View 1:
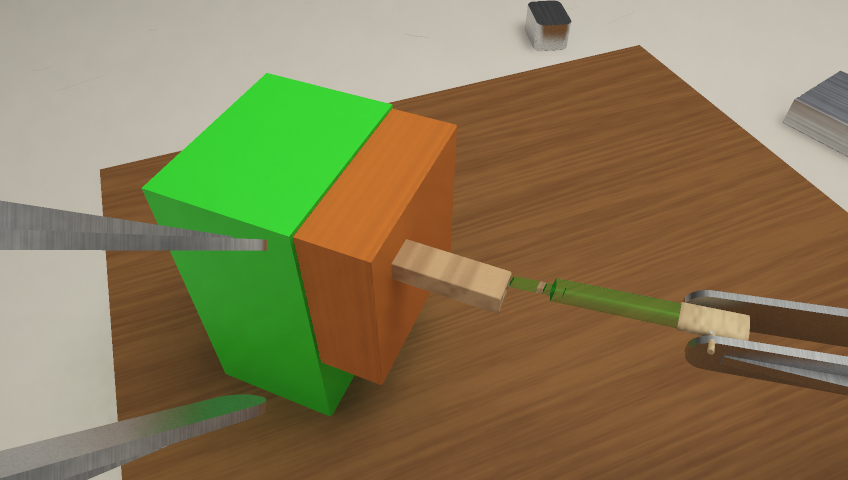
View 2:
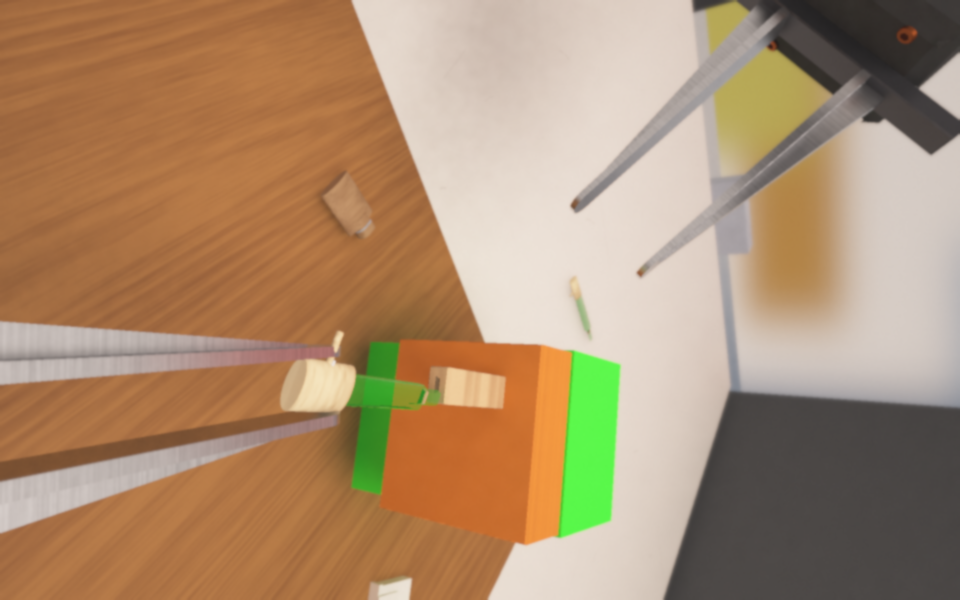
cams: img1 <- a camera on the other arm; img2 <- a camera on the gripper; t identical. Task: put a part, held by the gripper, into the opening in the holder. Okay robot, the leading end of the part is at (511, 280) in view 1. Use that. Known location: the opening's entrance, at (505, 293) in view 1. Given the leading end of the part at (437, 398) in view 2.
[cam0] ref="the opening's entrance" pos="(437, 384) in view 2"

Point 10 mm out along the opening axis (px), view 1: (540, 304)
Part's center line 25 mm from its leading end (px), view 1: (604, 300)
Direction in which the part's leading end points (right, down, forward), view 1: [-0.91, -0.17, 0.39]
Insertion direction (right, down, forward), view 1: [-0.92, -0.29, 0.26]
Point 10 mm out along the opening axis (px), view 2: (414, 382)
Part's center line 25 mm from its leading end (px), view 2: (389, 393)
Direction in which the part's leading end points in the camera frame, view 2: [0.39, 0.20, 0.90]
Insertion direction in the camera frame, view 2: [0.54, 0.19, 0.82]
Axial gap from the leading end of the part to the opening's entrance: 0.6 mm
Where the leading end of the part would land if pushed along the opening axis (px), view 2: (438, 398)
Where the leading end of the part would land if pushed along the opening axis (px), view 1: (509, 280)
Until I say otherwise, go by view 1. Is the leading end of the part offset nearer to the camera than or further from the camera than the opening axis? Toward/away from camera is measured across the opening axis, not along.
Further
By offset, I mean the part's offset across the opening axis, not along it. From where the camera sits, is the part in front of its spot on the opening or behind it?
behind
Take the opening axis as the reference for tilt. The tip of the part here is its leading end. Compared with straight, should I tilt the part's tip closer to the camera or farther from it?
Closer to the camera.
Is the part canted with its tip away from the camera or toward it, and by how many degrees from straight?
Tip away from the camera, 8°
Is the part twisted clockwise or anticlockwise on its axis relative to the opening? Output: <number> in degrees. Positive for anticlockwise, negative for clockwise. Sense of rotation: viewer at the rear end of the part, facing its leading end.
-15
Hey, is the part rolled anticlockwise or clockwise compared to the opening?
Clockwise
